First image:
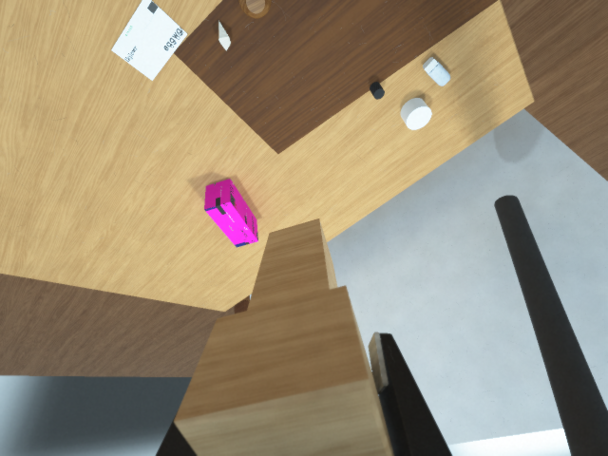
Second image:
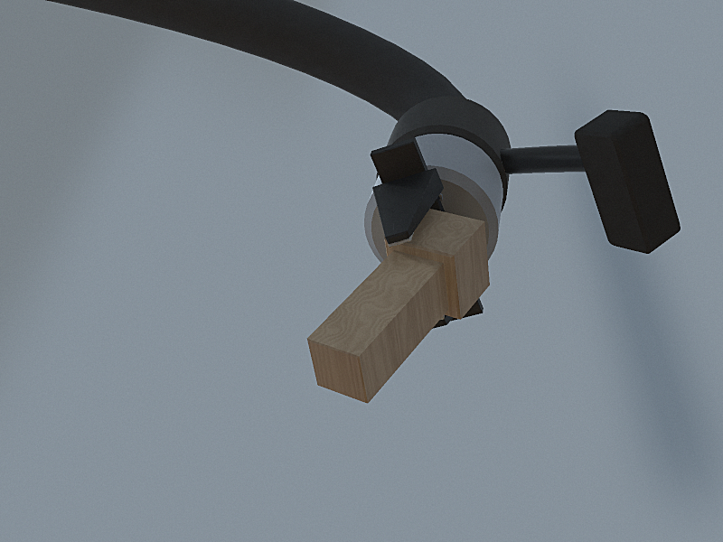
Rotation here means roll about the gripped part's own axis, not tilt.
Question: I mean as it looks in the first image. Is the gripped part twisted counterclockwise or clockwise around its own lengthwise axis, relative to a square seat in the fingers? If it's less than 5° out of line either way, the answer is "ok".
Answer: counterclockwise
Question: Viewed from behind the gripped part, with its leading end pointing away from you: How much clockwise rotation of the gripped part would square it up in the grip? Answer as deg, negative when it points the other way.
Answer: 17
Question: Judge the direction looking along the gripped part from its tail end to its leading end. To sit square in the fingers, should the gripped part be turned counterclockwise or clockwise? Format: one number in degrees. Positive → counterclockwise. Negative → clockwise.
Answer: -17
